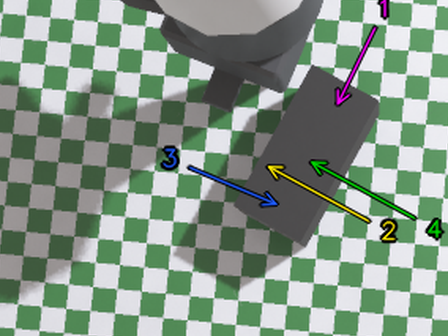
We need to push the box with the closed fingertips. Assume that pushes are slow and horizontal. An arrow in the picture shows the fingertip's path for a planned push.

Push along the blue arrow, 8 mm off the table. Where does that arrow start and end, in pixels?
From (189, 167) to (275, 203)

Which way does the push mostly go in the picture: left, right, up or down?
right

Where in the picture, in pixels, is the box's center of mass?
(308, 158)

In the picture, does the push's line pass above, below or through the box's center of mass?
Below it

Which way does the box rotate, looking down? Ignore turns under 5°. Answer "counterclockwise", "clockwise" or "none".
counterclockwise
